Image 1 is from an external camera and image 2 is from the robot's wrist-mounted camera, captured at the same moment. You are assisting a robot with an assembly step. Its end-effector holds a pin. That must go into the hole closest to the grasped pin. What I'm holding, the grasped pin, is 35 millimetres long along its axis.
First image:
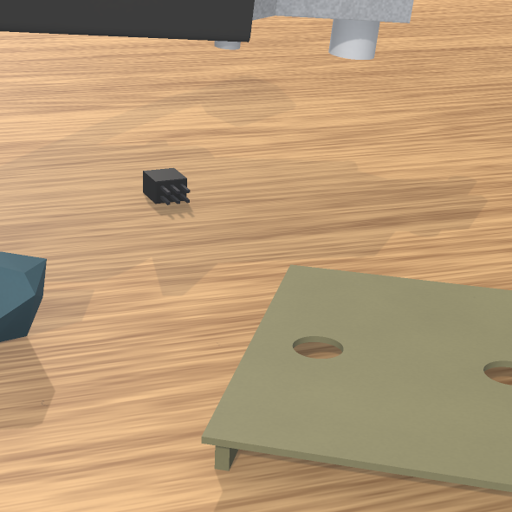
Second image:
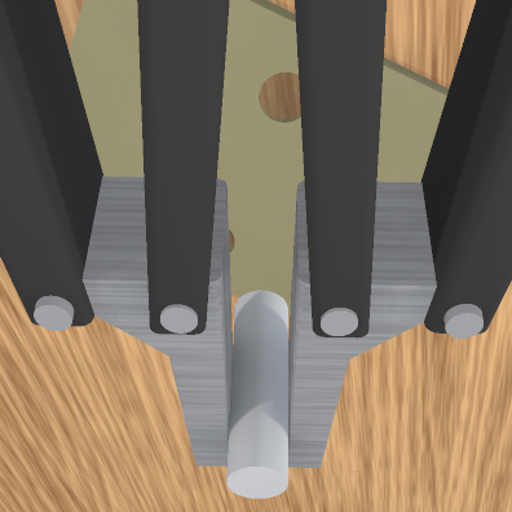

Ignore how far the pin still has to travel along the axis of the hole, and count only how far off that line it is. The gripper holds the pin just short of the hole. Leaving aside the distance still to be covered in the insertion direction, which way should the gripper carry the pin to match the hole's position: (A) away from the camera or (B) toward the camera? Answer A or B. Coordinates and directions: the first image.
A

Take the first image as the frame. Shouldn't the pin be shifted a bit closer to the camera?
No

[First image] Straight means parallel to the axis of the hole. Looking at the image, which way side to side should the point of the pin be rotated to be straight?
Right

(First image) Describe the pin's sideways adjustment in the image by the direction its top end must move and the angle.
Left, 4.4°

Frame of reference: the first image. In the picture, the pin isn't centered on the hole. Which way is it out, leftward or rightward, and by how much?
Rightward, 2 mm

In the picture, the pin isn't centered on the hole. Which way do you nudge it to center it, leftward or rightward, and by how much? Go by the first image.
Leftward, 2 mm
